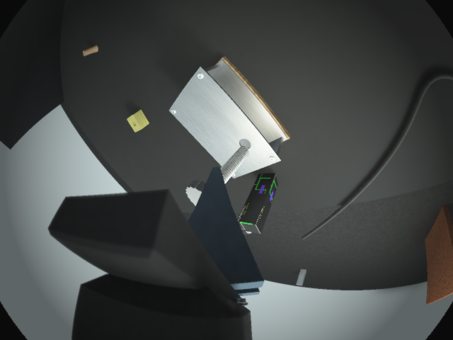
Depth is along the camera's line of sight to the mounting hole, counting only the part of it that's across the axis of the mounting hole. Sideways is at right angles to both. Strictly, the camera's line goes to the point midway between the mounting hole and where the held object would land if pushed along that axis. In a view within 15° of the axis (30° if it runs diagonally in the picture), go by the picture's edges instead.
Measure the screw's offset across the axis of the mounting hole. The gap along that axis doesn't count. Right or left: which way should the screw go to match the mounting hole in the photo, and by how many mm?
Left, 2.8 mm
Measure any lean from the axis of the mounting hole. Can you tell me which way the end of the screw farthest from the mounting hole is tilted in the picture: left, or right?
Left
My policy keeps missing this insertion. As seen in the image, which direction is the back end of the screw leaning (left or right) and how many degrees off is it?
Left, 6.7 degrees
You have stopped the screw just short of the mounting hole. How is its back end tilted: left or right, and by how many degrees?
Left, 6.7°
